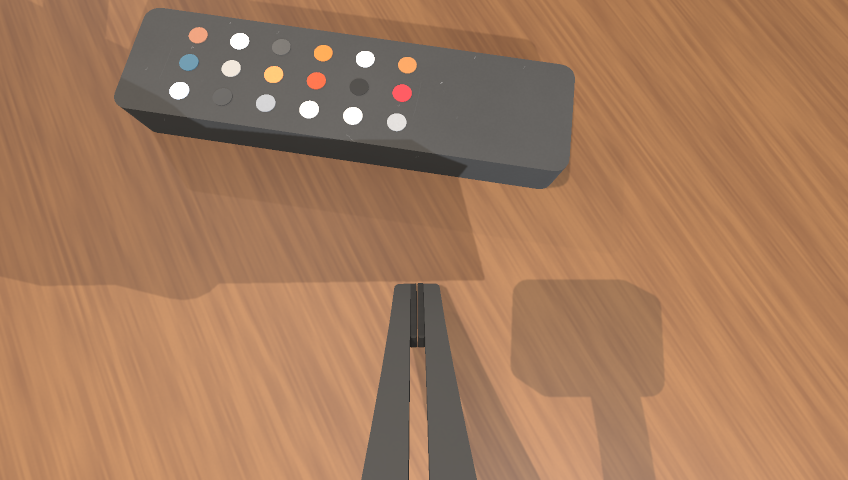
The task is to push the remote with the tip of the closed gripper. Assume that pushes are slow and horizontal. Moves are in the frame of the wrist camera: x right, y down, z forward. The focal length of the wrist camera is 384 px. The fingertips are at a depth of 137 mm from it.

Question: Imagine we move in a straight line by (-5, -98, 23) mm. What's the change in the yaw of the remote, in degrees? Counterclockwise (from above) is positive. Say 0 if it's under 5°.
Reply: 33
